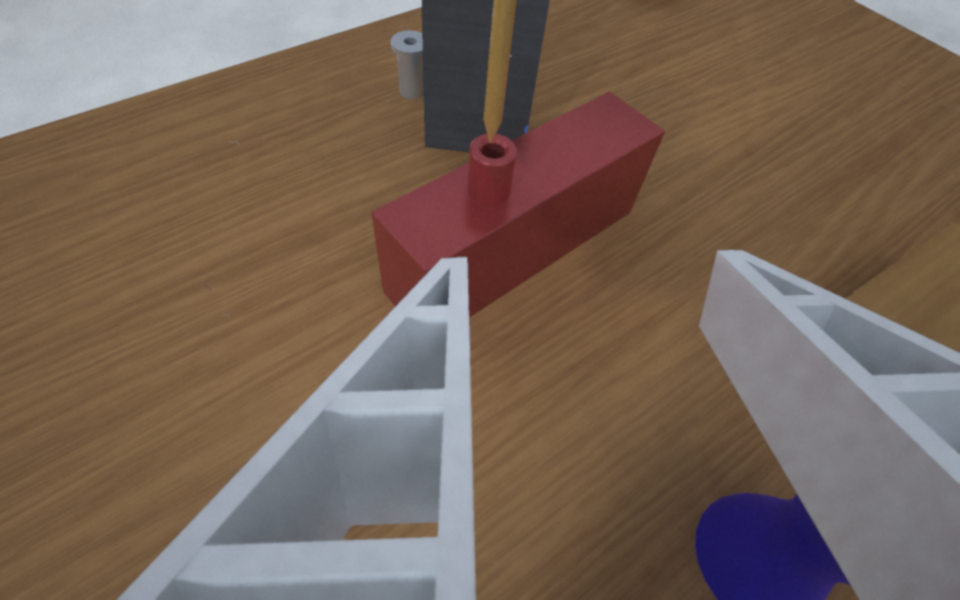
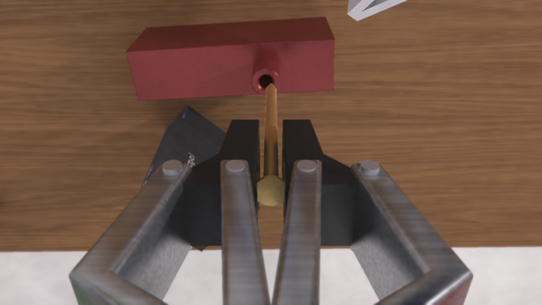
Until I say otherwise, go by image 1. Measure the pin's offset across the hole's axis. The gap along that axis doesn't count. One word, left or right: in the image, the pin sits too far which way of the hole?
left

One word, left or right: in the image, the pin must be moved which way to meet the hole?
right

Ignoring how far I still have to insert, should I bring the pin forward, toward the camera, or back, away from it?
I should bring it back.

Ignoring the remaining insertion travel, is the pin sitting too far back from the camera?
No.

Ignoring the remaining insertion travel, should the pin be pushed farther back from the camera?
Yes.
